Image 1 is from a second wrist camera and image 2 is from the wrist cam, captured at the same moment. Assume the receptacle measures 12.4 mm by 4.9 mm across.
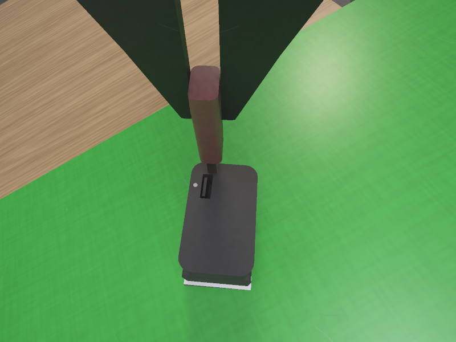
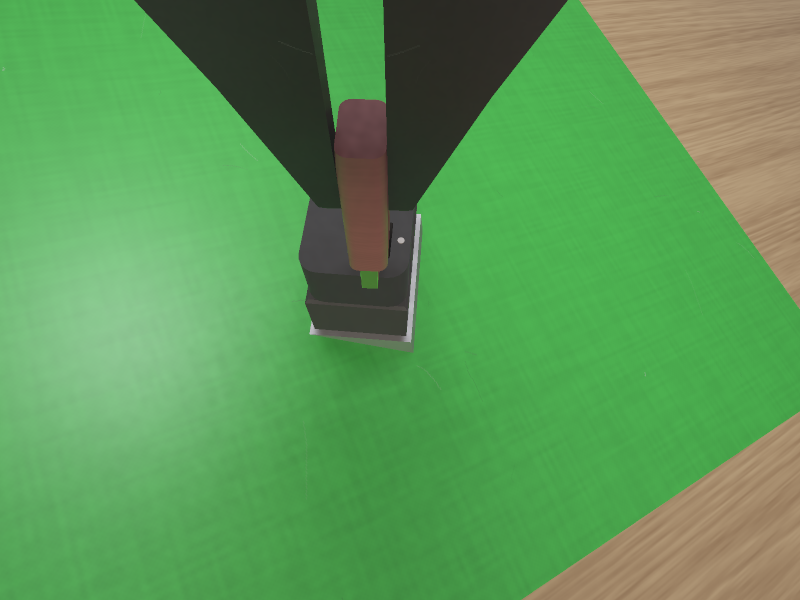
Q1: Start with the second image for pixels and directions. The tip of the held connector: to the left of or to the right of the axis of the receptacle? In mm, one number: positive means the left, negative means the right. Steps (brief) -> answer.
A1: Tip at (371, 269), receptacle at (383, 239)
Gap along the axis ≈ 2.4 mm
Pushed straight in, it lands at (371, 273)
Its miss has a component of 13.6 px to the left
Scale that way ≈ 3.47 px/mm
Offset = 13.6 / 3.47 = 3.9 mm
Final answer: +3.9
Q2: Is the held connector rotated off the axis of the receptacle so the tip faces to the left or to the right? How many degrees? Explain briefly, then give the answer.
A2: Tip at (371, 269)
50 mm back along its center line: (362, 139)
If it were straight, that would be at (359, 137)
The difference has a component of 3.5 px to the right
At about 5.34 px/mm, that's 3.5 / 5.34 = 0.7 mm
Its tail end leans asin(0.7 / 50) = 1° that way, so its tip points to the left
Final answer: 1° left
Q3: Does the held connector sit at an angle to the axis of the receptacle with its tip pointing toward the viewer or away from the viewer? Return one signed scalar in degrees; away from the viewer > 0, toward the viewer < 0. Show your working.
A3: Tip at (371, 269)
50 mm back along its center line: (362, 139)
If it were straight, that would be at (359, 137)
The difference has a component of 1.7 px toward the viewer
At about 4.02 px/mm, that's 1.7 / 4.02 = 0.4 mm
Its tail end leans asin(0.4 / 50) = 0° that way
Final answer: 0
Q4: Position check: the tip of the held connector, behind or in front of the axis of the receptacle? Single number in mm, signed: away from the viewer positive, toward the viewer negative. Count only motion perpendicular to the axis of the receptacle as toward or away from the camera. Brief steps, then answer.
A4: The second image: tip at (371, 269), receptacle at (383, 239)
The first image: tip at (213, 162), receptacle at (206, 186)
Let g be the gap along the axis, d the offset away from the second image's camera, and s the offset to the right in the second image
s ≈ -3.9 mm
In the second image it looks -8.1 mm out along the axis: 0.55 g + 0.84 d + 0.02 s = -8.1
In the first image it looks 10.8 mm out along the axis: 0.4 g - 0.91 d + 0.09 s = 10.8
Solving: g = 2.5 mm, d = -11.2 mm
Final answer: -11.2
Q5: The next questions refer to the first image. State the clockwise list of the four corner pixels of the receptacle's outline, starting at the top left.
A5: (202, 173), (213, 174), (210, 198), (199, 198)
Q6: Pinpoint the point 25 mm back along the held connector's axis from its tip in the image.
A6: (210, 132)
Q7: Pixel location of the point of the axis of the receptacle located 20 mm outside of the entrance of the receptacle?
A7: (203, 166)
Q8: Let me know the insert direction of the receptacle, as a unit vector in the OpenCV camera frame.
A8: [-0.01, 0.44, 0.90]
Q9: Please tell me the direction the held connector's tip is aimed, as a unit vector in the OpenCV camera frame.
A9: [0.01, 0.45, 0.90]
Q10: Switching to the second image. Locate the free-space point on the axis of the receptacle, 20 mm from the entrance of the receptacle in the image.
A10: (381, 196)
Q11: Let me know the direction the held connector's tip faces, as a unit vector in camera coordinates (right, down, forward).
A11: [-0.02, 0.43, 0.90]
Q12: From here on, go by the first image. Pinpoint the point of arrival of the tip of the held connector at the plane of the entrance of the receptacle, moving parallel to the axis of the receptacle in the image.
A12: (213, 164)
